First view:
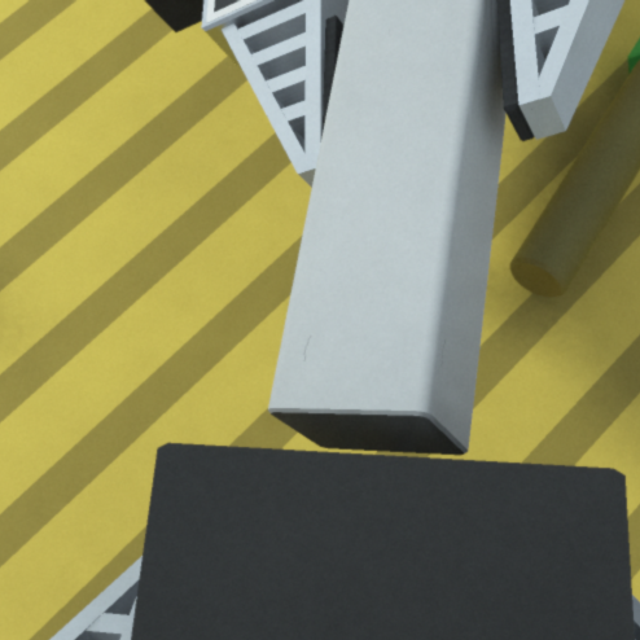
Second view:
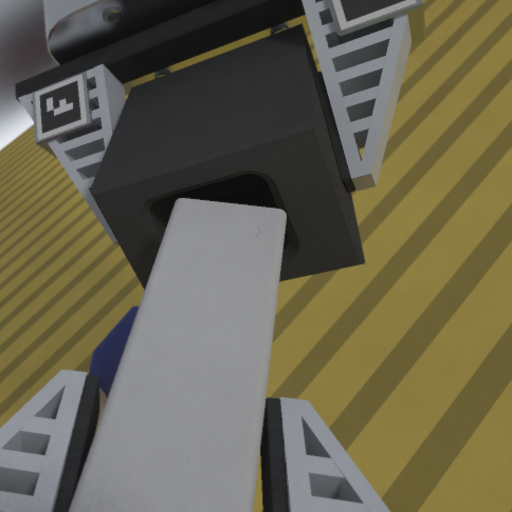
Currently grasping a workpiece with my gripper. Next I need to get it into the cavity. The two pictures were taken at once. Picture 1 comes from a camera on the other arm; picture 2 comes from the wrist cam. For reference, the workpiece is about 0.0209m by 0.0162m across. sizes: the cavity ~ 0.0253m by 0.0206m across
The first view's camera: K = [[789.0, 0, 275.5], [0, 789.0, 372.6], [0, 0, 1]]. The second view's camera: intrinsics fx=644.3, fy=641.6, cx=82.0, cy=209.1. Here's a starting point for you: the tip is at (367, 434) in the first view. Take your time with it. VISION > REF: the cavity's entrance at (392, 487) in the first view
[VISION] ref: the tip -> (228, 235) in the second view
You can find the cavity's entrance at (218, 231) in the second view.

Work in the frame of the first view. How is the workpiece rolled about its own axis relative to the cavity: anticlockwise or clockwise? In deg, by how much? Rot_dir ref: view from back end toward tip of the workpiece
clockwise, 23°
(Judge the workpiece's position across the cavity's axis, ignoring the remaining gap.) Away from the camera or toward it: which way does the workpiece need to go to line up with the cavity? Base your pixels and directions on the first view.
away
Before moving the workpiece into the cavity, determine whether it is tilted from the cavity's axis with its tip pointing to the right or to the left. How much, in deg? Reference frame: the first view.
left, 6°
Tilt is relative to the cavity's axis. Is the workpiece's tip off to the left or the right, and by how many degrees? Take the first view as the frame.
The left, 6°
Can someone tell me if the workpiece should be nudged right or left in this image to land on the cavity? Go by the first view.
It should be nudged right.
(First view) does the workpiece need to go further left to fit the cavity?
no
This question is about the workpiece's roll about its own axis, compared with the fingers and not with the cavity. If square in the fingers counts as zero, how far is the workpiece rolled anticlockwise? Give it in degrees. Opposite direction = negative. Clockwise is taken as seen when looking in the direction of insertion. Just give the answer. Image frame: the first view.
3
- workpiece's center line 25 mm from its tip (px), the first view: (395, 253)
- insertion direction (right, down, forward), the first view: [-0.09, 0.94, -0.32]
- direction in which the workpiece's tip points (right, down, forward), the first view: [-0.18, 0.93, -0.31]
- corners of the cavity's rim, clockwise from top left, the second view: (142, 207), (262, 173), (294, 254), (180, 280)
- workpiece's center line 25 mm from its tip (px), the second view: (207, 326)
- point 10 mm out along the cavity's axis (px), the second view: (215, 260)
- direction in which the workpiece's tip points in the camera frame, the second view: [0.31, -0.59, 0.75]
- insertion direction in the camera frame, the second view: [0.22, -0.56, 0.80]
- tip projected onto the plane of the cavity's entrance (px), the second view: (229, 218)
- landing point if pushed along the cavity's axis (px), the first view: (365, 481)
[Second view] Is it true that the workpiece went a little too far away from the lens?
No
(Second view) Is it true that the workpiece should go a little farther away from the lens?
Yes
